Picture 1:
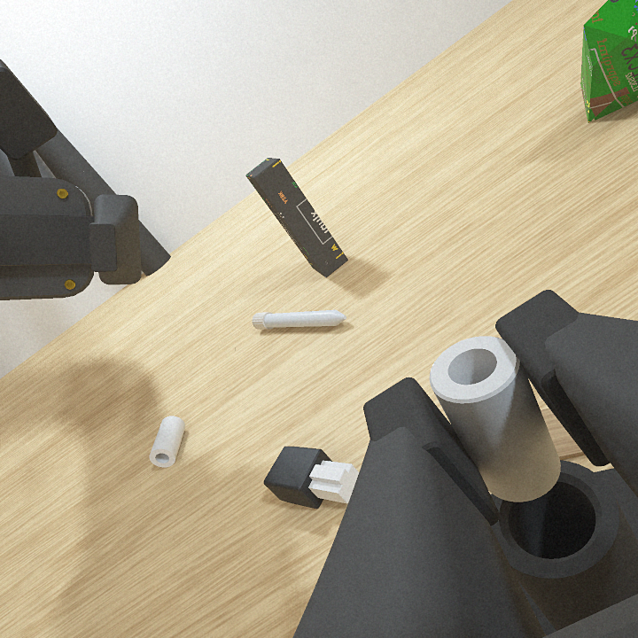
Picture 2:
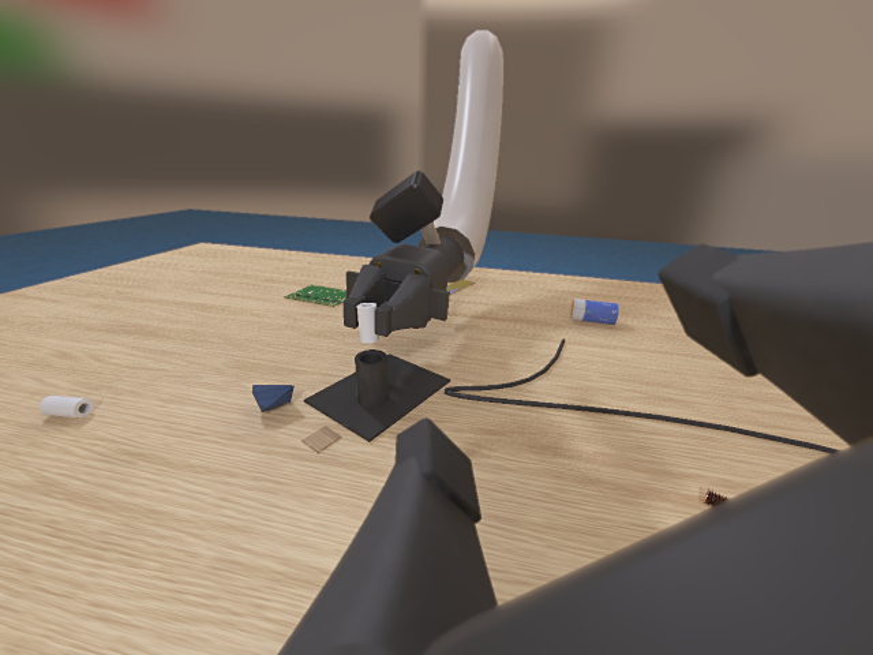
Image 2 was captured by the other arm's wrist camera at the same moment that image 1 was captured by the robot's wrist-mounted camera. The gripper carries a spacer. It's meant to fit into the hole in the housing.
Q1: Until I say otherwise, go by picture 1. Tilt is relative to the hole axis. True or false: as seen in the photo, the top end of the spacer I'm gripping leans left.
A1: False

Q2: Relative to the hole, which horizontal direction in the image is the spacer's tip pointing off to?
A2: Left

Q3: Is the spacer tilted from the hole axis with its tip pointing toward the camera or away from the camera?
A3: Away
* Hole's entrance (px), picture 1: x=547, y=514
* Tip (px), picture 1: x=518, y=466
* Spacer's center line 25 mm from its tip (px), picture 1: x=473, y=369
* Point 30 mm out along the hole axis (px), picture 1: x=482, y=412
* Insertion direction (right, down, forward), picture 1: [0.55, 0.72, 0.44]
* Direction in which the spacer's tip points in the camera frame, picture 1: [0.47, 0.73, 0.50]
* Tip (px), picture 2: x=369, y=339
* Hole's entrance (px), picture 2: x=371, y=357
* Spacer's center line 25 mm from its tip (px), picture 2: x=366, y=306
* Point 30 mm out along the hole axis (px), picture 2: x=369, y=319
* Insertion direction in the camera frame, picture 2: [-0.04, 0.91, 0.42]
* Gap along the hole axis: 15 mm
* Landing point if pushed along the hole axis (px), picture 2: x=370, y=357
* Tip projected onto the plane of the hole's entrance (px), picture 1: x=547, y=512

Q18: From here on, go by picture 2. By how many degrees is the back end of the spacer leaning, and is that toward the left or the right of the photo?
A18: 3°, toward the left.
